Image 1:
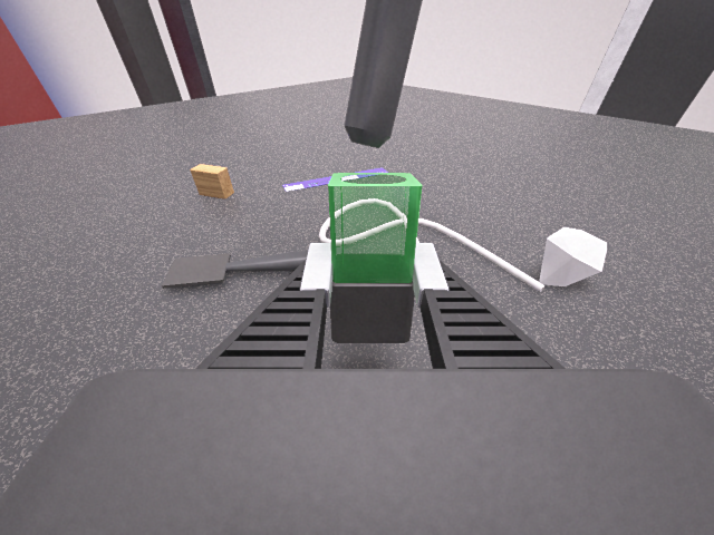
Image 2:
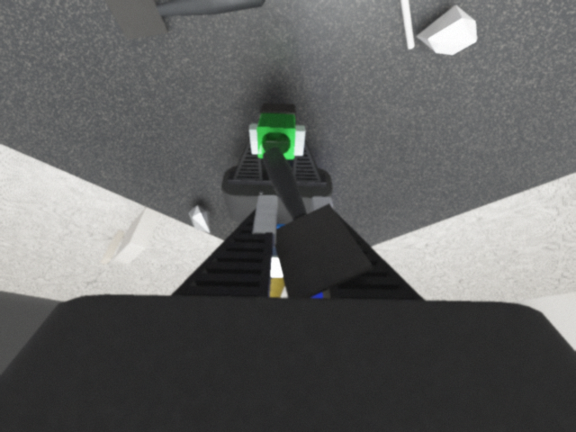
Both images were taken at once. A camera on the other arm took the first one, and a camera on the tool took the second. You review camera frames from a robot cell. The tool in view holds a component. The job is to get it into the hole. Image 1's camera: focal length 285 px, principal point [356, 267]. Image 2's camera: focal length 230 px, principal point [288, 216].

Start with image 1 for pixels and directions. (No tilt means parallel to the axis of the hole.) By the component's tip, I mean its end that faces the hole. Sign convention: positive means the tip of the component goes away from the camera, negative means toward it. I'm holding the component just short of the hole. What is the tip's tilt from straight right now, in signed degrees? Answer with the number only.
-6.3
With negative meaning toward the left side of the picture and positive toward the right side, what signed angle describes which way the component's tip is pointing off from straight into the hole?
-11.7°
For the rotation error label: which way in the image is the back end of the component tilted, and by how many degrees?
Right, 11.7°
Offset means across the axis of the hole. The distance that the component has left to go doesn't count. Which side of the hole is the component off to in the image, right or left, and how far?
Left, 3.1 mm
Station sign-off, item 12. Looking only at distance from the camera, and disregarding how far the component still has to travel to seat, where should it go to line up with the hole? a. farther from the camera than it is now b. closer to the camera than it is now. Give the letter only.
a
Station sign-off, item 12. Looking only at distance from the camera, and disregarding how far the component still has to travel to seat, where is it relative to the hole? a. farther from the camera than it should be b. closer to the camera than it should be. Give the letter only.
b
